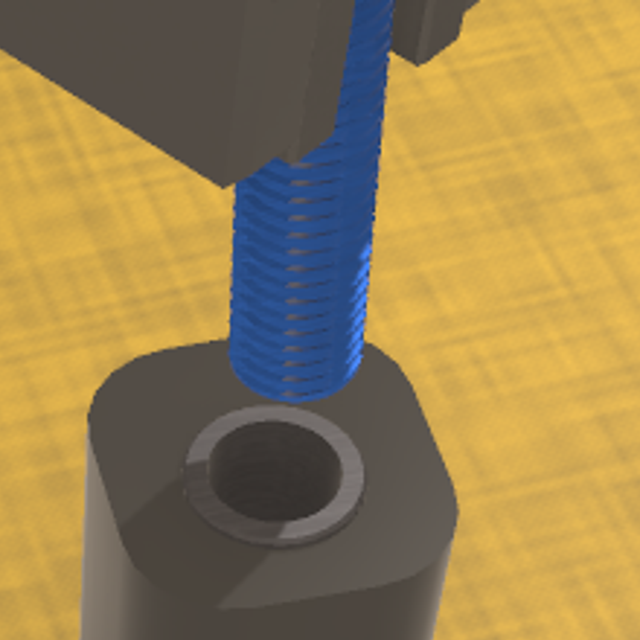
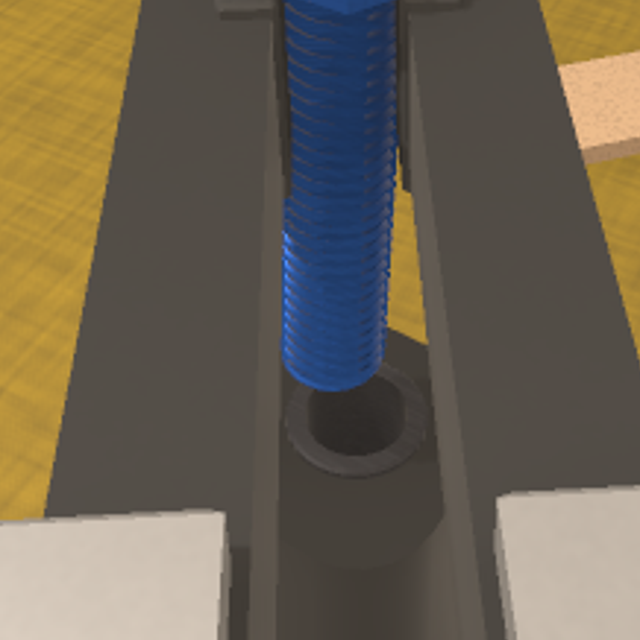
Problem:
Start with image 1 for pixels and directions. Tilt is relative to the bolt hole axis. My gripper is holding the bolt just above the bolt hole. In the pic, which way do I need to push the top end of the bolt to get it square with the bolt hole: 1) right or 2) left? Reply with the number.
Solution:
1
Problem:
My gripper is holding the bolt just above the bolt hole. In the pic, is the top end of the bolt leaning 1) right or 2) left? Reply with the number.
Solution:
2
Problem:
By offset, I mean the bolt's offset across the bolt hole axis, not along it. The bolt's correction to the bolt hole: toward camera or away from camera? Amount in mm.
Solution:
Toward camera, 2.9 mm.
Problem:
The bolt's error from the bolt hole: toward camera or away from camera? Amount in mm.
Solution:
Away from camera, 2.9 mm.
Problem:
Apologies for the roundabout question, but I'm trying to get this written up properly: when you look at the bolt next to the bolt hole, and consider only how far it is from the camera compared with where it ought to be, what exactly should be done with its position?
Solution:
Move it closer to the camera
